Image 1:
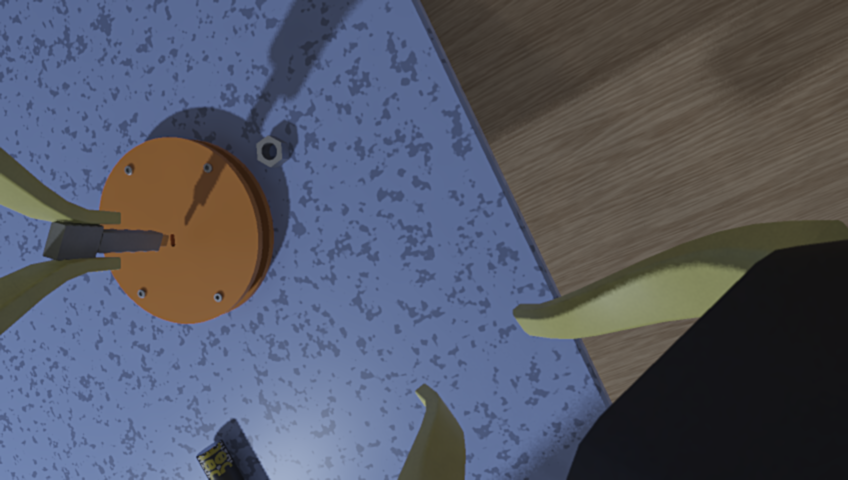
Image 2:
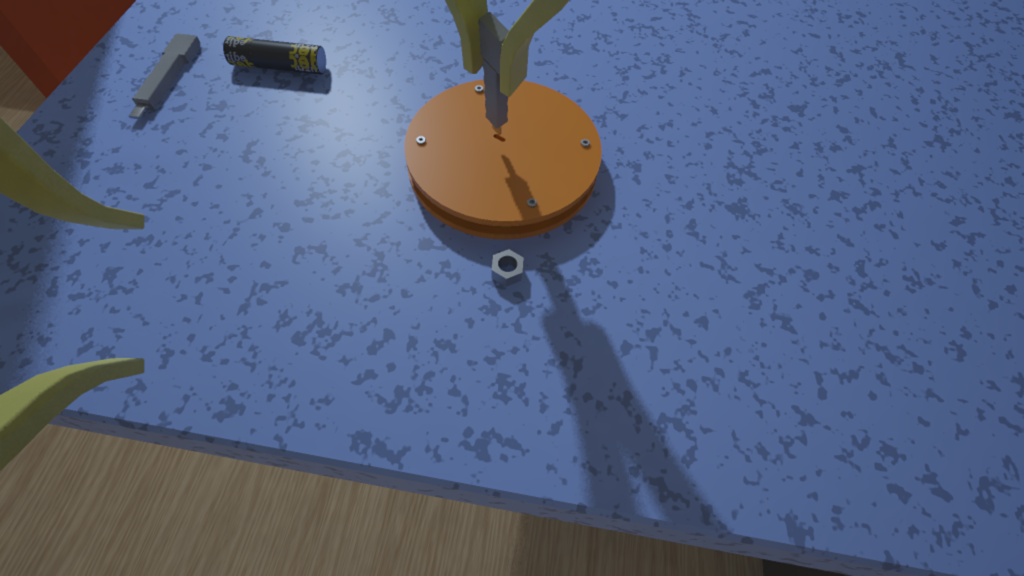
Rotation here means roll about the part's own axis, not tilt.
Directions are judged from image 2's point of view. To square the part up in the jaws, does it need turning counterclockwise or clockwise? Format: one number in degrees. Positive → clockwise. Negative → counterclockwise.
-15
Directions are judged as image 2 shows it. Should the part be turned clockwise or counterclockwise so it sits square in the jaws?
Counterclockwise
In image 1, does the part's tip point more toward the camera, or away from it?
Away
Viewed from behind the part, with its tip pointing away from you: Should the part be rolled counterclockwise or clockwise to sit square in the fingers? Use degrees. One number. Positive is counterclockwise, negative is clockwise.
15
